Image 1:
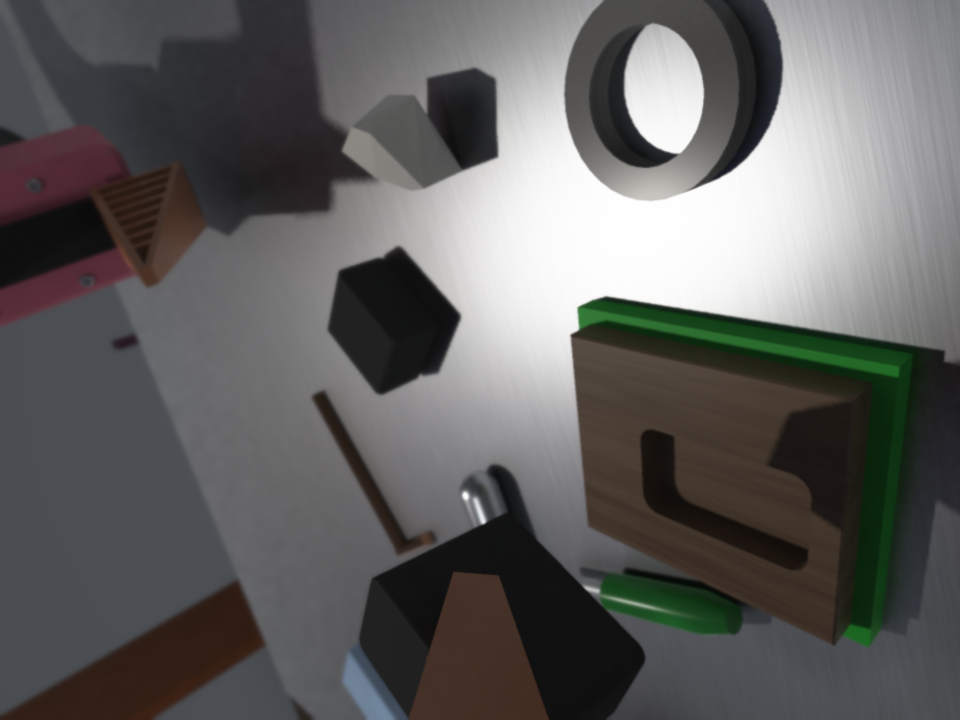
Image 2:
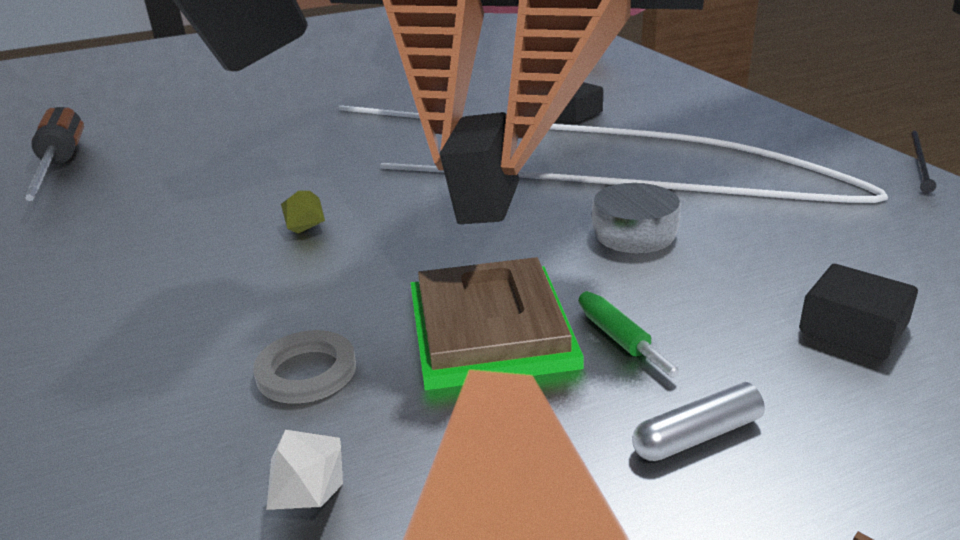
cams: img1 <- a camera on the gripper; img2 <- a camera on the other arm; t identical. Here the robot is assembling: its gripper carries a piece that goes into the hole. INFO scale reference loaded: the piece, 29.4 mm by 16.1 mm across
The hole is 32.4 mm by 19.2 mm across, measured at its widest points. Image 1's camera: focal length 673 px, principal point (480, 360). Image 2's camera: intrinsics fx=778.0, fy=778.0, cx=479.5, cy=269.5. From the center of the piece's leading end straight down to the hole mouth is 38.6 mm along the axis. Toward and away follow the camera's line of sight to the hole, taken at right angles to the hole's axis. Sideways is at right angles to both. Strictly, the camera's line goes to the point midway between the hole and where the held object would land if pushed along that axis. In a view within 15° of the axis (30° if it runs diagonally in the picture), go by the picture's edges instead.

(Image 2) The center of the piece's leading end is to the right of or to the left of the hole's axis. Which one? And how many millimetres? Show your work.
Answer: Leading end at (489, 201), hole at (491, 292)
Gap along the axis ≈ 38.6 mm
Pushed straight in, it lands at (494, 298)
Its miss has a component of 2.3 px to the right
Scale that way ≈ 2.77 px/mm
Offset = 2.3 / 2.77 = 0.8 mm
Final answer: right, 0.8 mm
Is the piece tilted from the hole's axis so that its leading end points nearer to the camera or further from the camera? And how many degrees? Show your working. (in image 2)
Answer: If it were straight, the piece would be seen about 64° from end-on
It's seen about 63° from end-on
Its back end leans 64 - 63 = 1° nearer to the camera, so its leading end points further from the camera
Final answer: further, 1°
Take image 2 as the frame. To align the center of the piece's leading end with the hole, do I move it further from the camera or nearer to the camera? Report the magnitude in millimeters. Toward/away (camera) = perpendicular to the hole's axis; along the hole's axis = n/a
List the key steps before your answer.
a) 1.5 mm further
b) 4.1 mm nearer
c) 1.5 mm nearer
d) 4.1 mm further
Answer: Image 2: leading end at (489, 201), hole at (491, 292)
Image 1: leading end at (556, 608), hole at (717, 496)
Let g be the gap along the axis, d the offset away from image 2's camera, and s the offset to the right in image 2
s ≈ 0.8 mm
In image 2 it looks 30.3 mm out along the axis: 0.84 g + 0.54 d = 30.3
In image 1 it looks -3.2 mm across the axis (down is positive): 0.88 d + 0.47 s = -3.2
Solving: g = 38.7 mm, d = -4.1 mm
Final answer: d
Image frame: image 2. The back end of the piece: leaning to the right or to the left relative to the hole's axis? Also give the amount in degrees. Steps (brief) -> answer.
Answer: Leading end at (489, 201)
20 mm back along its center line: (476, 146)
If it were straight, that would be at (486, 144)
The difference has a component of 9.5 px to the left
At about 3.13 px/mm, that's 9.5 / 3.13 = 3.0 mm
Its back end leans asin(3.0 / 20) = 9° that way, so its leading end points to the right
Final answer: left, 9°
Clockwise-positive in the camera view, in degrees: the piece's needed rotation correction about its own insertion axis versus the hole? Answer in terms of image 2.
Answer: -22°
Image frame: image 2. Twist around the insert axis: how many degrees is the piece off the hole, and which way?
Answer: 22°, clockwise
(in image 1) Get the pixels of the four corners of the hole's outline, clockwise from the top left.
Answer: (639, 424), (812, 480), (806, 577), (643, 508)
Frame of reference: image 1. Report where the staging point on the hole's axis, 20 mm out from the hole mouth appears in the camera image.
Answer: (652, 554)
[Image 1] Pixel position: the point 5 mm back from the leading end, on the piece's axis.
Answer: (533, 623)
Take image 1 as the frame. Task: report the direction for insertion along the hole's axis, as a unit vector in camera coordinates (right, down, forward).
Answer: [0.73, -0.35, 0.58]
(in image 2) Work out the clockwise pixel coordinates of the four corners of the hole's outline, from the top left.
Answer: (459, 272), (509, 266), (526, 313), (471, 320)
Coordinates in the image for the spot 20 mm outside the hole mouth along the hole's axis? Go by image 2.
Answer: (488, 244)
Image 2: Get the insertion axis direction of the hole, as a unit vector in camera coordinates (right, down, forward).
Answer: [0.05, 0.86, 0.51]
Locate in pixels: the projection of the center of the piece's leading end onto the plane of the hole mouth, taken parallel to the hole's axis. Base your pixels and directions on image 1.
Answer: (696, 489)
